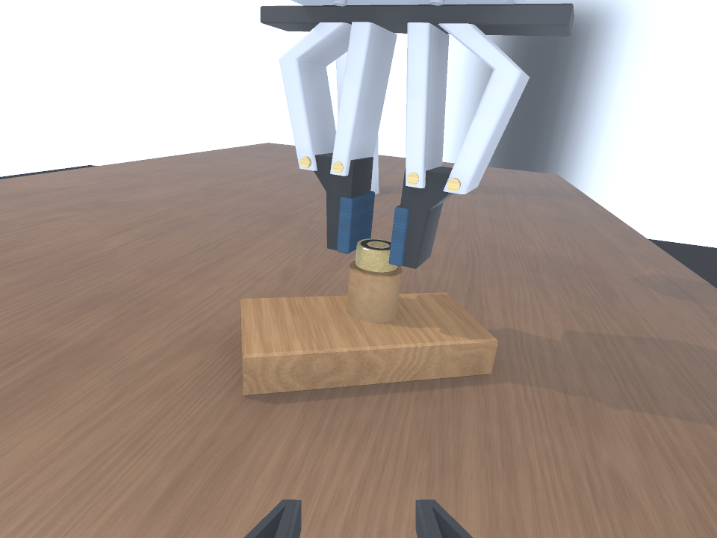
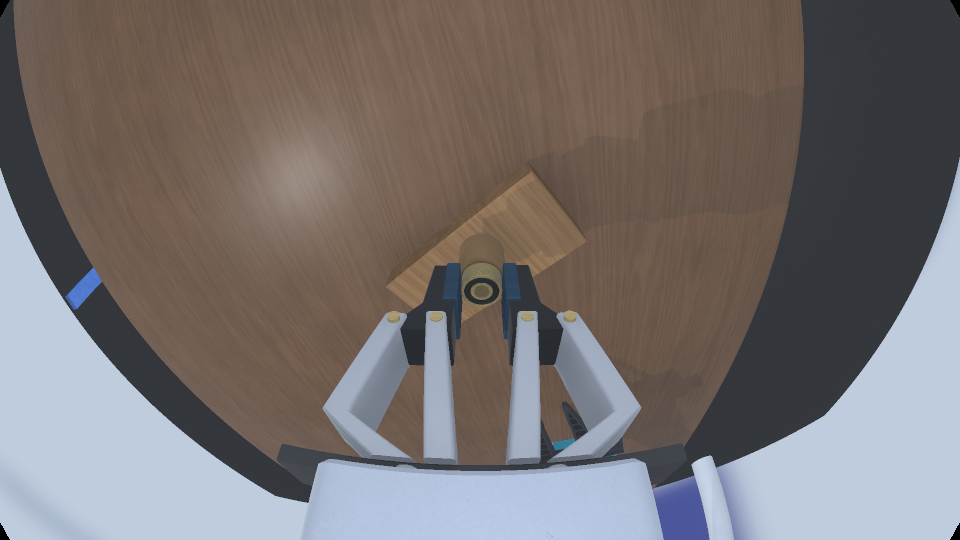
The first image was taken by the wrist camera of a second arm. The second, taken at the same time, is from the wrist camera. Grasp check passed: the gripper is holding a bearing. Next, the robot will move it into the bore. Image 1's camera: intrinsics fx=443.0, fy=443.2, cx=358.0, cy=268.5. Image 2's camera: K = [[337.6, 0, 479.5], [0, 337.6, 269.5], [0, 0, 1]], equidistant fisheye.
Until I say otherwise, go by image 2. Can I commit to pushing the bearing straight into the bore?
Yes. It's lined up and straight, so slide it straight in.
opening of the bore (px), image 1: [376, 267]
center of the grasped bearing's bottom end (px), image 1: [376, 264]
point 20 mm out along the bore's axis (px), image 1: [380, 221]
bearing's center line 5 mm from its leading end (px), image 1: [377, 253]
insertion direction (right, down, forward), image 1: [-0.08, 0.93, 0.35]
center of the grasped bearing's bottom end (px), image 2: [481, 279]
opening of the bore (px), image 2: [481, 277]
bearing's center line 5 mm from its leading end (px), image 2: [481, 286]
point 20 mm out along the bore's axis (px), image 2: [481, 306]
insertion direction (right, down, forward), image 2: [0.00, -0.59, 0.81]
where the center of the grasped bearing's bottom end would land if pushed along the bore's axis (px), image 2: [481, 277]
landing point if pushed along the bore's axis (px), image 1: [376, 267]

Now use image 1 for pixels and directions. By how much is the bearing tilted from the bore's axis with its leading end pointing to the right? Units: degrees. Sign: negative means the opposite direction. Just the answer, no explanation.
0.0
